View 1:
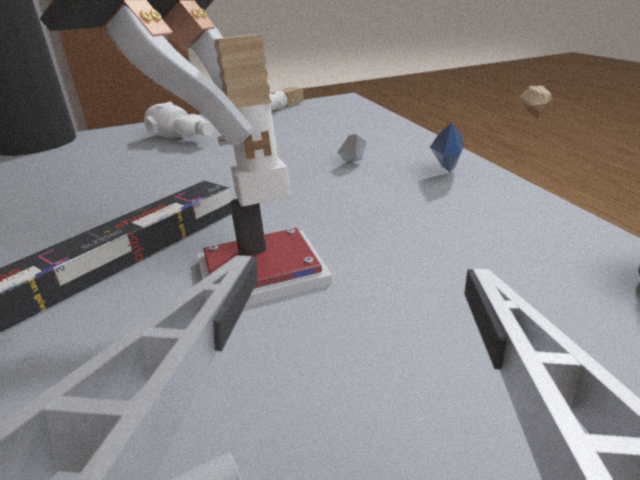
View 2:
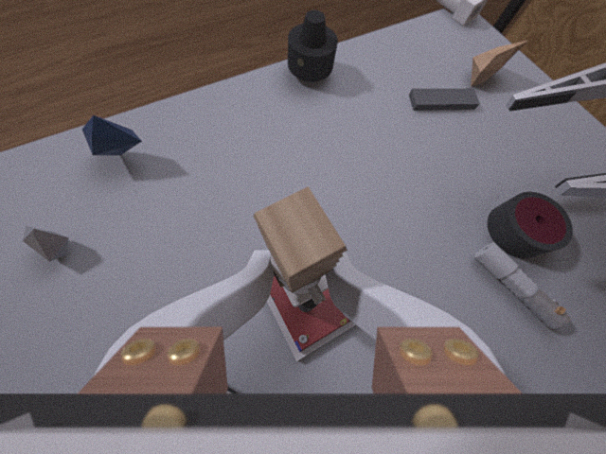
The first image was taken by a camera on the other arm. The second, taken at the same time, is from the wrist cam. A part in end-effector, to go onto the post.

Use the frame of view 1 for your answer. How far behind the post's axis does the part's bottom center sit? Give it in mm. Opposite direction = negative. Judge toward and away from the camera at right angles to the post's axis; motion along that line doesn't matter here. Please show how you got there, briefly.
Bottom at x=262, y=195, post at x=244, y=200
Gap along the axis ≈ 0.9 mm
Pushed straight on, it lands at x=263, y=197
Its miss has a component of 0.7 px away from the viewer
Scale that way ≈ 0.75 px/mm
Offset = 0.7 / 0.75 = 0.9 mm
=> 0.9
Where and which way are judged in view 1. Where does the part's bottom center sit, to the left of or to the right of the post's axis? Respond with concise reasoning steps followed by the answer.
Bottom at x=262, y=195, post at x=244, y=200
Gap along the axis ≈ 0.9 mm
Pushed straight on, it lands at x=263, y=197
Its miss has a component of 19.0 px to the right
Scale that way ≈ 1.93 px/mm
Offset = 19.0 / 1.93 = 9.8 mm
=> right
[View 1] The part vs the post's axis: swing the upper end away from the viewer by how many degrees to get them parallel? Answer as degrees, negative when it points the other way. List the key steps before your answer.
If it were straight, the part would be seen about 67° from end-on
It's seen about 71° from end-on
Its upper end leans 71 - 67 = 4° away from the viewer, so its bottom points toward the viewer
=> -4
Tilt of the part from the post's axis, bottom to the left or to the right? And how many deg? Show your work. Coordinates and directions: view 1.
Bottom at x=262, y=195
50 mm back along its center line: x=247, y=99
If it were straight, that would be at x=249, y=100
The difference has a component of 1.8 px to the left
At about 2.1 px/mm, that's 1.8 / 2.1 = 0.9 mm
Its upper end leans asin(0.9 / 50) = 1° that way, so its bottom points to the right
=> right, 1°
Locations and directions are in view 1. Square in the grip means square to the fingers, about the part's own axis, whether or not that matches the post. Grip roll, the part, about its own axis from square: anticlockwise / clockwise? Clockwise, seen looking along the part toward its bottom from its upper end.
anticlockwise
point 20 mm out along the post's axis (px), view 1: x=238, y=164
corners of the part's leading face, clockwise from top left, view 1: x=235, y=194, x=281, y=185, x=291, y=196, x=241, y=206
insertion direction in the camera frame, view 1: [0.06, 0.88, 0.46]
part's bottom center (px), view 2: x=299, y=276
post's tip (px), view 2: x=307, y=293
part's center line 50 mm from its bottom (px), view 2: x=299, y=254
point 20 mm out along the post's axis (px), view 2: x=311, y=287
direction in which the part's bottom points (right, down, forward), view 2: [0.00, 0.32, 0.95]
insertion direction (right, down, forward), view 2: [-0.06, 0.35, 0.93]
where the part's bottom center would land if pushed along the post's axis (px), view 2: x=299, y=276
